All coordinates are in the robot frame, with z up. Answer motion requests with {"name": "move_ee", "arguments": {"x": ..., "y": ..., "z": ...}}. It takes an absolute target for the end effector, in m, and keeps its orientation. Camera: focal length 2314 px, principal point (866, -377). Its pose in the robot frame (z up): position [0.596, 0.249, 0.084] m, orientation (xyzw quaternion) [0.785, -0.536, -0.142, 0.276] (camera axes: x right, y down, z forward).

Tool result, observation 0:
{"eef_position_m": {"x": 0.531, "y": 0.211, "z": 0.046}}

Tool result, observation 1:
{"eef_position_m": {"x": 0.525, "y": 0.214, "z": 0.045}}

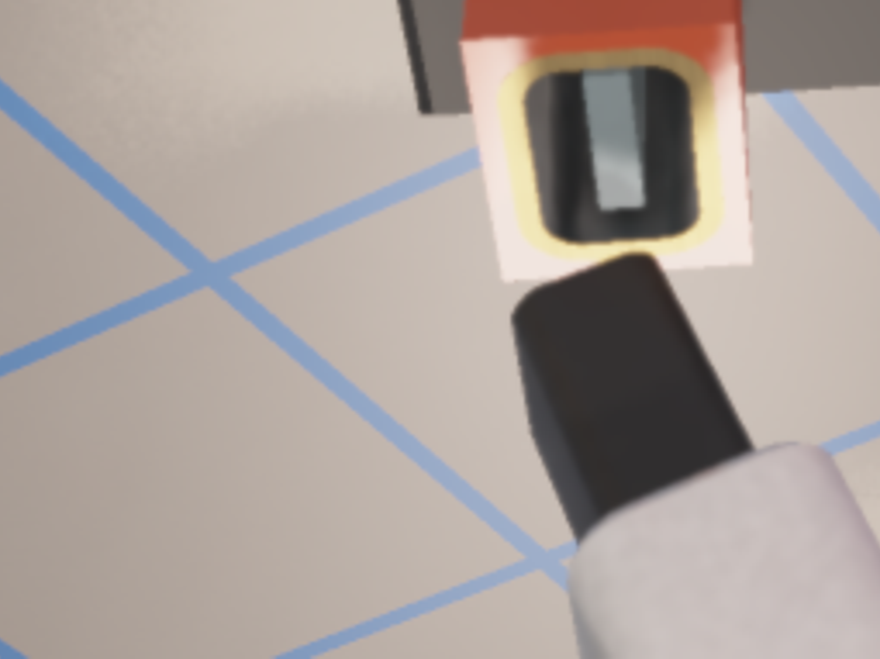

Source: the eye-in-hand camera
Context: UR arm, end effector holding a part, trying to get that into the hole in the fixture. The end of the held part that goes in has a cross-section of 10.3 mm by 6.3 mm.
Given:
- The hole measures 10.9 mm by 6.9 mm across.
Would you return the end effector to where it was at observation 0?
{"name": "move_ee", "arguments": {"x": 0.531, "y": 0.211, "z": 0.046}}

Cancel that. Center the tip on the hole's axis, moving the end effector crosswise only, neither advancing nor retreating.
{"name": "move_ee", "arguments": {"x": 0.529, "y": 0.215, "z": 0.045}}
